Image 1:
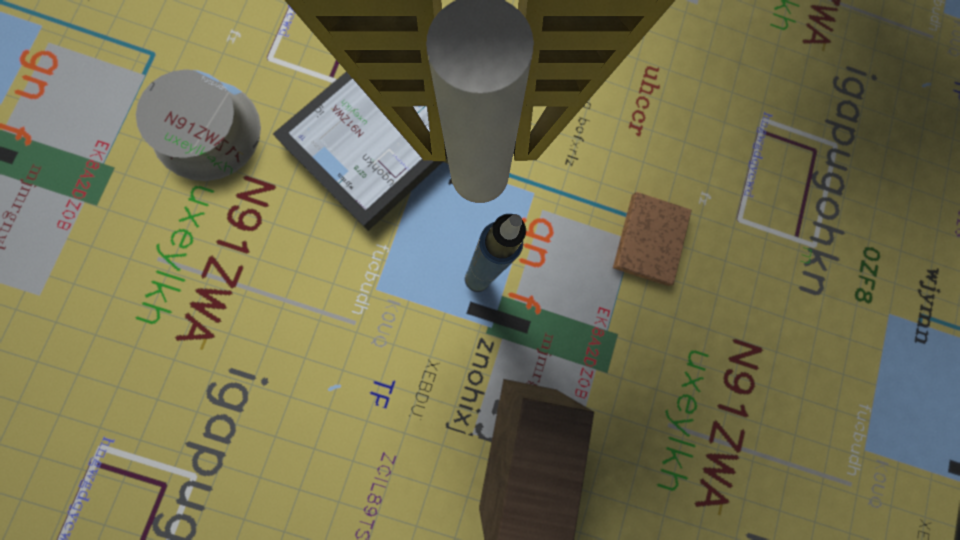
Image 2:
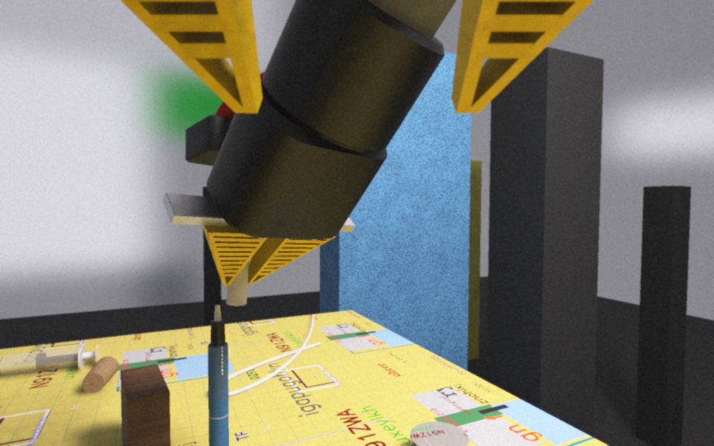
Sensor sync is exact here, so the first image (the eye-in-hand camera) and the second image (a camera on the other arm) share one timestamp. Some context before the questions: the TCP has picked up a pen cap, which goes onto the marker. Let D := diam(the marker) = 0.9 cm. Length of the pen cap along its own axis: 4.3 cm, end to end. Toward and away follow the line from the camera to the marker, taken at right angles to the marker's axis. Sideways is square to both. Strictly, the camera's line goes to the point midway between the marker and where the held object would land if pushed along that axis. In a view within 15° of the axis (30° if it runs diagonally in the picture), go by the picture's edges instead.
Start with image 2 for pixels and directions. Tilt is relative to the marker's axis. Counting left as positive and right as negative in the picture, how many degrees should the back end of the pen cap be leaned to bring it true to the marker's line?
4°

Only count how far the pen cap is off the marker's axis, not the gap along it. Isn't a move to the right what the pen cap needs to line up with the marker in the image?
No

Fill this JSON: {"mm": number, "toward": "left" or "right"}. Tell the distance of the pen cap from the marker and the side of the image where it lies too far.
{"mm": 11, "toward": "right"}

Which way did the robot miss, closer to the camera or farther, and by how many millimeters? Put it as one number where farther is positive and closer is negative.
-5 mm

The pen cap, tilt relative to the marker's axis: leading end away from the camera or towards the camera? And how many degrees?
towards, 1°

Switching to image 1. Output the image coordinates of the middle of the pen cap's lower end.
x=479, y=175

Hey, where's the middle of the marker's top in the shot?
x=515, y=220

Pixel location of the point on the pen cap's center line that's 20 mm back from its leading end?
x=479, y=133

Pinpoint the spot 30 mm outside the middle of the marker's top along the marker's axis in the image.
x=548, y=170

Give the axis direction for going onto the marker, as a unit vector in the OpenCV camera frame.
[-0.07, 0.13, 0.99]

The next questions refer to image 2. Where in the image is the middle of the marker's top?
x=217, y=305

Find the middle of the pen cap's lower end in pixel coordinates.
x=236, y=303

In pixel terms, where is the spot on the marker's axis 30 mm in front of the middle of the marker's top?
x=217, y=257

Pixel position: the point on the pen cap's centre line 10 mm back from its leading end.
x=237, y=287

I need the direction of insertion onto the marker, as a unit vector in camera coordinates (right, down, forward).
[0.00, 1.00, 0.04]

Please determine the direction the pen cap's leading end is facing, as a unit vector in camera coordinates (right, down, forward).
[-0.06, 1.00, 0.00]

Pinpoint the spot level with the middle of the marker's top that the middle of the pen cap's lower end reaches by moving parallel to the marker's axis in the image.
x=236, y=305

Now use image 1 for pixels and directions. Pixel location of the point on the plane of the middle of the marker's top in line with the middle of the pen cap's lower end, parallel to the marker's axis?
x=479, y=177
